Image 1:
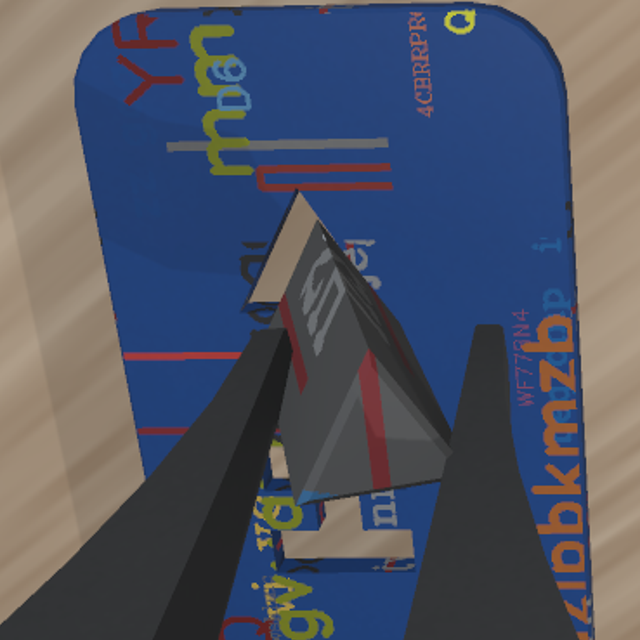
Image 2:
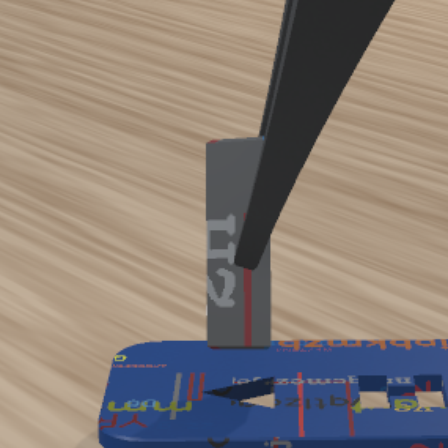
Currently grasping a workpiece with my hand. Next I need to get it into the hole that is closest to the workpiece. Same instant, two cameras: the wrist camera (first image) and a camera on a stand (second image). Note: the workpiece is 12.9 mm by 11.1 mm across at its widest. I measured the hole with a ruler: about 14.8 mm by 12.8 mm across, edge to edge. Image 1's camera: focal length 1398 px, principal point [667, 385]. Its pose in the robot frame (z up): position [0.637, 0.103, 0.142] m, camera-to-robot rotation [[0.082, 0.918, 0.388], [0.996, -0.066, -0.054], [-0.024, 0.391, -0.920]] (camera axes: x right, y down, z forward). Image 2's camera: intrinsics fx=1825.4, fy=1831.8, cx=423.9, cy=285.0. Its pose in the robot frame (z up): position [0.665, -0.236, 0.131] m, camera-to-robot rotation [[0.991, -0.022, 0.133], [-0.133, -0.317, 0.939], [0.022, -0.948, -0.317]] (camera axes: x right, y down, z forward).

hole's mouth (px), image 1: [307, 271]
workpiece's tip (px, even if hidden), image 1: [326, 293]
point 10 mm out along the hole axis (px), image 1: [278, 305]
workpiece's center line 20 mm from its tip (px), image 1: [352, 367]
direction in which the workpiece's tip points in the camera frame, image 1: [-0.32, -0.36, 0.88]
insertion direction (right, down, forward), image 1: [0.02, -0.39, 0.92]
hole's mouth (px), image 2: [249, 392]
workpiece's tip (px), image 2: [249, 349]
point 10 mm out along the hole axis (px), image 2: [249, 337]
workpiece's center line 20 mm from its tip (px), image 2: [249, 234]
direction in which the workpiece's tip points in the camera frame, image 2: [0.01, 1.00, -0.03]
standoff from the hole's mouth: 7 mm
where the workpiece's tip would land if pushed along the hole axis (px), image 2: [250, 384]
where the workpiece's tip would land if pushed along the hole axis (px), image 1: [343, 271]

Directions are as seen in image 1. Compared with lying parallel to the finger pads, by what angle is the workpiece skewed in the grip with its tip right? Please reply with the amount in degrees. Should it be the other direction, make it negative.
-20

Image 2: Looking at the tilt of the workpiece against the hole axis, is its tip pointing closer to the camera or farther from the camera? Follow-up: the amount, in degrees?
20 degrees closer

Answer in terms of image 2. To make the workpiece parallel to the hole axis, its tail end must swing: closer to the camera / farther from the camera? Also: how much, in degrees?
20 degrees closer
